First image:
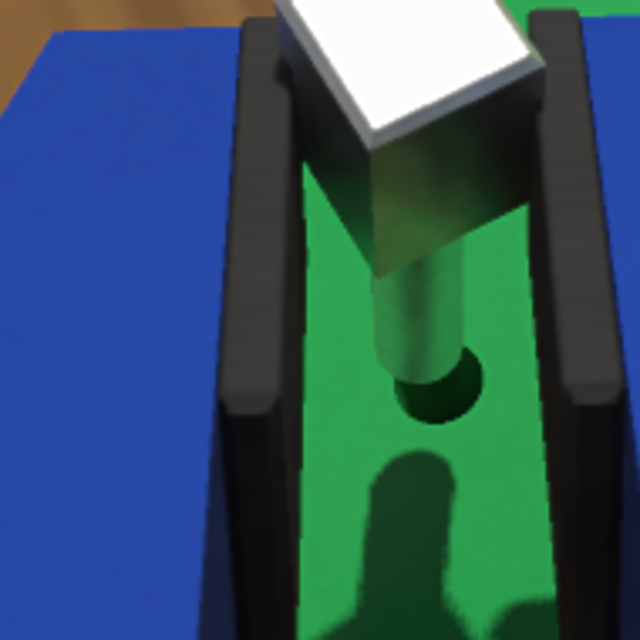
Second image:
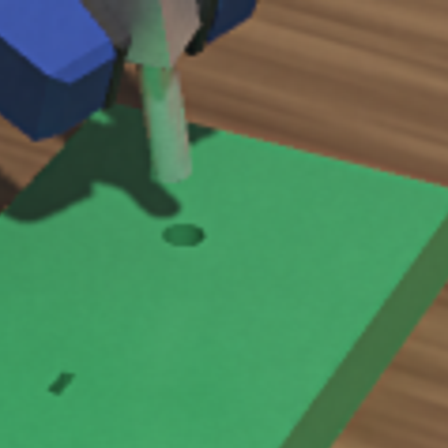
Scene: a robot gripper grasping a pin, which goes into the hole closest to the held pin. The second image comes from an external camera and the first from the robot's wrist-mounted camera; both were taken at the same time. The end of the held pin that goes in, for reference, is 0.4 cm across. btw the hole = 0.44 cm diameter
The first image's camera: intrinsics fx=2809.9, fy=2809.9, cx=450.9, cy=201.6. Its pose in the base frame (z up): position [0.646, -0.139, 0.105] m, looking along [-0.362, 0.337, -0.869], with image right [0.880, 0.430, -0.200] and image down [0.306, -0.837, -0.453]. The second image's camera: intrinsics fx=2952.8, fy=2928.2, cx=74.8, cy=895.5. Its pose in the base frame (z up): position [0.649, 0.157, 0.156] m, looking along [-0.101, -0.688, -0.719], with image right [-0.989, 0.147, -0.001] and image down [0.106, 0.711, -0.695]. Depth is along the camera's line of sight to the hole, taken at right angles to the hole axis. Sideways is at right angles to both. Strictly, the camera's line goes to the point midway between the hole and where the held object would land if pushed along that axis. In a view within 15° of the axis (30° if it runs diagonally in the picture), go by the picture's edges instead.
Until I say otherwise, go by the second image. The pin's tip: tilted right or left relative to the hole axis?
right
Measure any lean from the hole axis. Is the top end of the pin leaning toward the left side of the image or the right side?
Left side
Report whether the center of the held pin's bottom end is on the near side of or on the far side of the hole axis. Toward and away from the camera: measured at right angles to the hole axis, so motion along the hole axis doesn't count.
far side
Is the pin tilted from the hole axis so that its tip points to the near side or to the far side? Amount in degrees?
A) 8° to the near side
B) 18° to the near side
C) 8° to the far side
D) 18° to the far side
C
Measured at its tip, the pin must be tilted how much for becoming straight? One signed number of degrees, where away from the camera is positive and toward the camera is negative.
-8°
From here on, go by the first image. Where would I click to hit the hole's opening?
[438, 381]
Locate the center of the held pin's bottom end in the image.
[418, 345]
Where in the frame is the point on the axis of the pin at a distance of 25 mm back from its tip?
[410, 58]
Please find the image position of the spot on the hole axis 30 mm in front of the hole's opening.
[280, 74]
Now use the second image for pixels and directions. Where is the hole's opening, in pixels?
[183, 235]
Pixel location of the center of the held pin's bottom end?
[173, 171]
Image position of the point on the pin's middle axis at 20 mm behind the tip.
[147, 10]
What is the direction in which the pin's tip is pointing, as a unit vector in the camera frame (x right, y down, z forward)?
[0.15, 0.59, 0.79]
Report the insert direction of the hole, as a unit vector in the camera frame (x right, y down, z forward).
[0.00, 0.69, 0.72]
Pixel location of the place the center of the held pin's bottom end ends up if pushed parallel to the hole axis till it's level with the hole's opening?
[171, 231]
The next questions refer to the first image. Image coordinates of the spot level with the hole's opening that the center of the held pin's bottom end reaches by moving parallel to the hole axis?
[449, 406]
